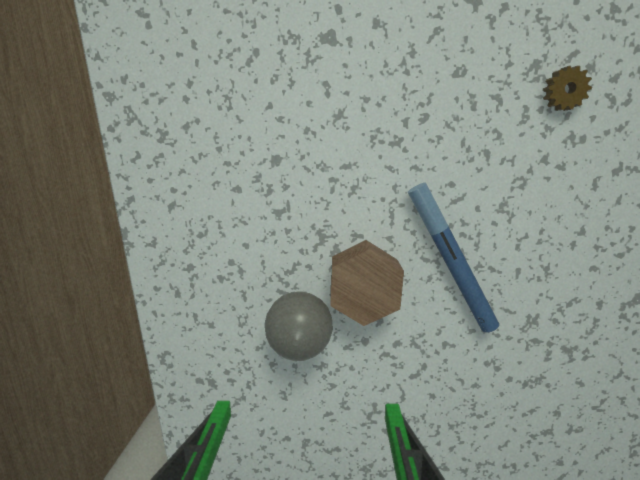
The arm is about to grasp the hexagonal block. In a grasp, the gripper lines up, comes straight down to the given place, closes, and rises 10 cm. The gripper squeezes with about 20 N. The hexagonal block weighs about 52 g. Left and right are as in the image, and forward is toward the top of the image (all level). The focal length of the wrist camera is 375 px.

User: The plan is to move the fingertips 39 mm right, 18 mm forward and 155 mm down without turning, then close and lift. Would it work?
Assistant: Yes

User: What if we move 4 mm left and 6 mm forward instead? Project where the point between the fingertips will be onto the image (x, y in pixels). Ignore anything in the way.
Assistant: [298, 397]

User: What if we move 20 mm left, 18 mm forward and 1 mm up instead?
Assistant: [260, 373]
